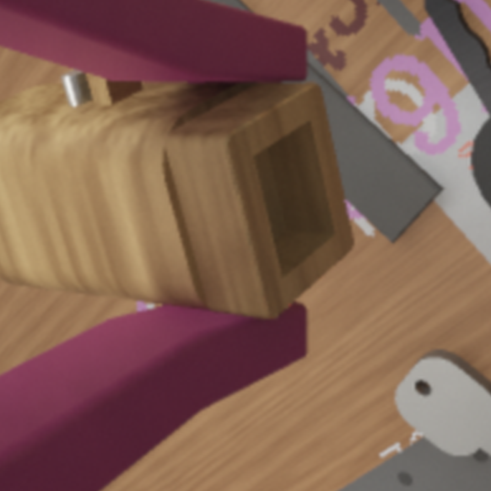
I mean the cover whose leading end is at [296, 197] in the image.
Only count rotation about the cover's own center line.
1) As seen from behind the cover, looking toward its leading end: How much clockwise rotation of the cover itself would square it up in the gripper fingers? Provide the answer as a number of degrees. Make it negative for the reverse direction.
-20
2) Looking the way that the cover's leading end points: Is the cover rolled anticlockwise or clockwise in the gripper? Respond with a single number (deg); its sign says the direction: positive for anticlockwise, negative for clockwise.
-20
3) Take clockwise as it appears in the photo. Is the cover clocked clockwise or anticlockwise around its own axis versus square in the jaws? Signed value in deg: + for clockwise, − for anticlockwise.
-20
